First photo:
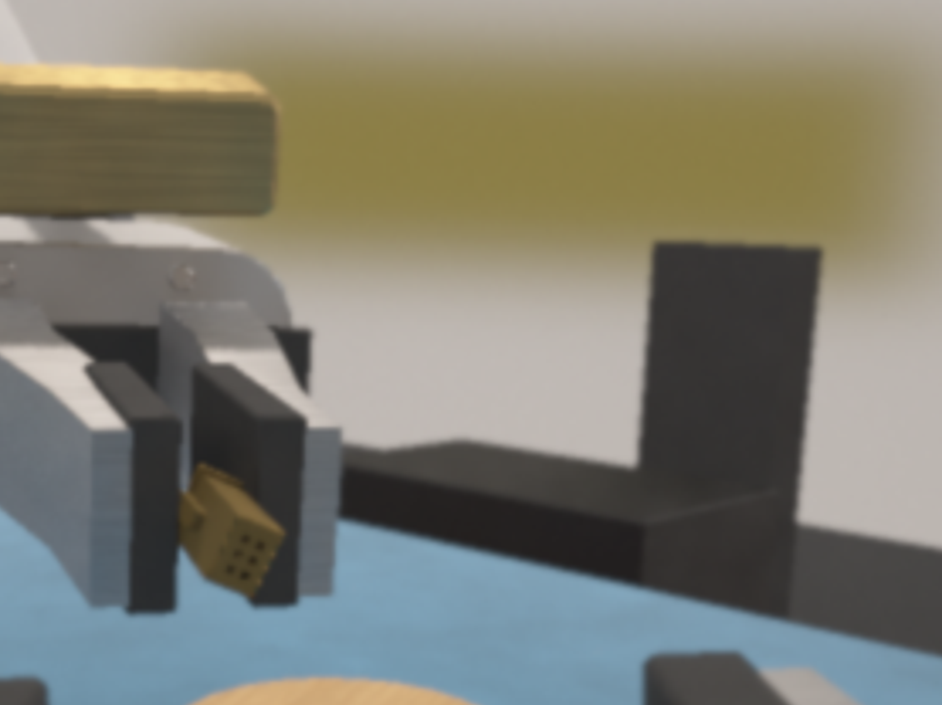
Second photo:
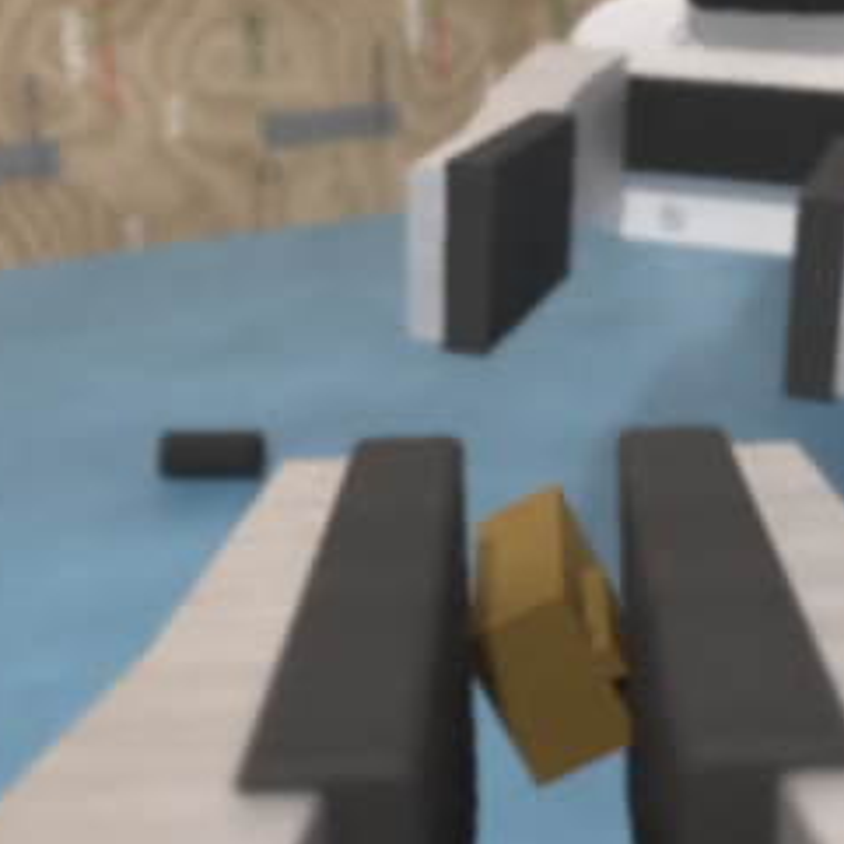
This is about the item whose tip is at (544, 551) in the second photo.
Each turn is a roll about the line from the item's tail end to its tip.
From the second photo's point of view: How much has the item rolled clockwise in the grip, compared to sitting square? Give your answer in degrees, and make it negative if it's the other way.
-25.2
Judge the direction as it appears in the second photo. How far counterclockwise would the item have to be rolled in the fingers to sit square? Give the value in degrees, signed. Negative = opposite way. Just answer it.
-25.2
